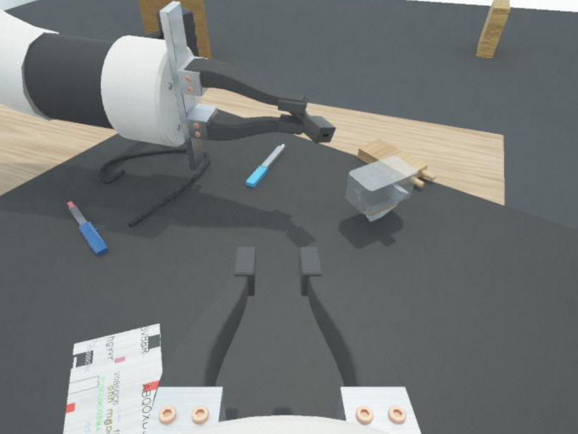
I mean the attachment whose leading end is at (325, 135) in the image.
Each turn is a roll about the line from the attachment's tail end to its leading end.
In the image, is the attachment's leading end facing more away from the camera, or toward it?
Toward
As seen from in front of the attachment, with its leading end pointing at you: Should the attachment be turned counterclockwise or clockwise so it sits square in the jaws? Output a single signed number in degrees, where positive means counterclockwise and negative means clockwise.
18
